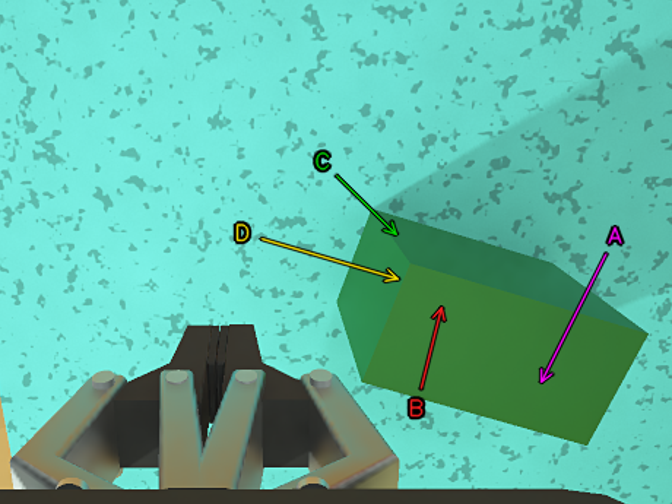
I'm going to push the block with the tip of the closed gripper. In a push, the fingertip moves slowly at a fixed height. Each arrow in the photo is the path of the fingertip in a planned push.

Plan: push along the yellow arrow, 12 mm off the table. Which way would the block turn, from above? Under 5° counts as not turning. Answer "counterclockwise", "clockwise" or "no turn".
no turn
